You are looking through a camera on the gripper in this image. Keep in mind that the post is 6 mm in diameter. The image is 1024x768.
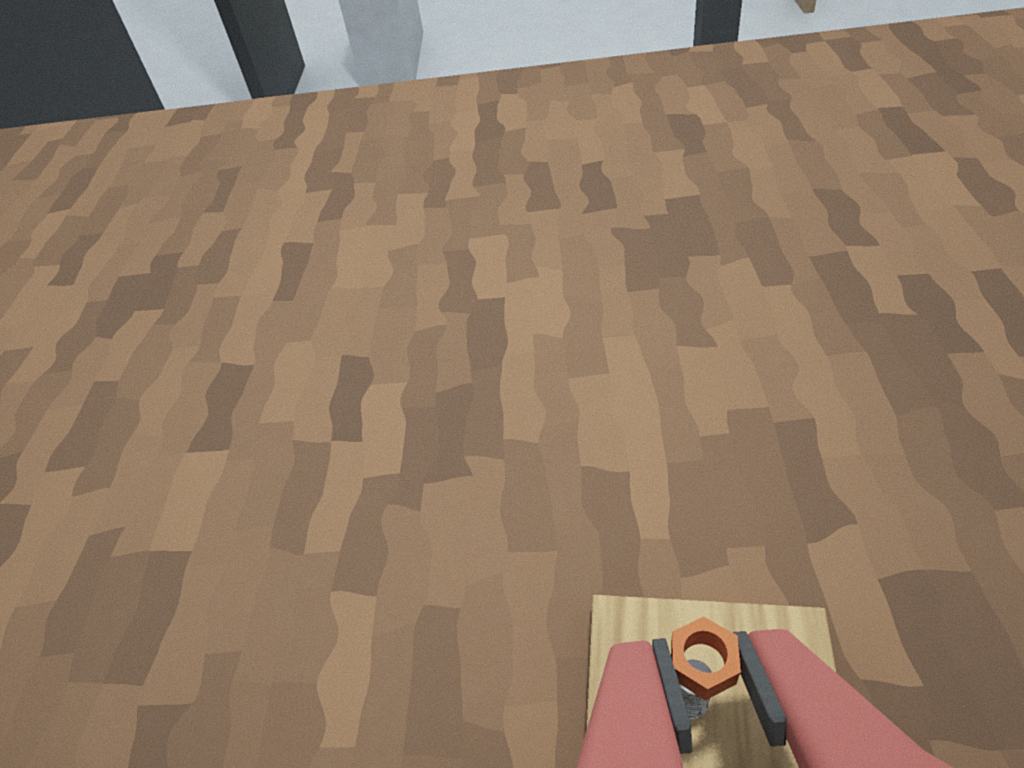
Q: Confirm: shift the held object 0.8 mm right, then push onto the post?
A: Not yet. That move goes the wrong way. Shift the held object 0.8 mm left. Then push it straight on.
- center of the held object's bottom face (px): (702,664)
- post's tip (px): (695,676)
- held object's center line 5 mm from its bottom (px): (705,651)
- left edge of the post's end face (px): (677,670)
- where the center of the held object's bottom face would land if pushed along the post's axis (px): (700,678)
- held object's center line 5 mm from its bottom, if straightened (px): (705,651)
